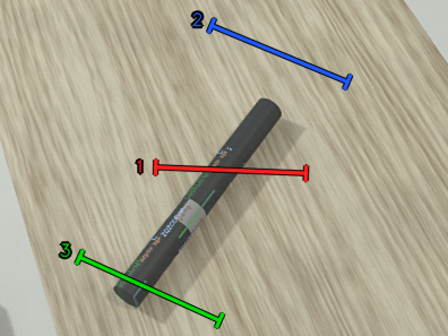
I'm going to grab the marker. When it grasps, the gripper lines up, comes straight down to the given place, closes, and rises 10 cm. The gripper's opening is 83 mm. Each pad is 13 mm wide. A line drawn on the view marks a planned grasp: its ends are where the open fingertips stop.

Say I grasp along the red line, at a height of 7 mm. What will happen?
It's held firmly, and lifts cleanly.
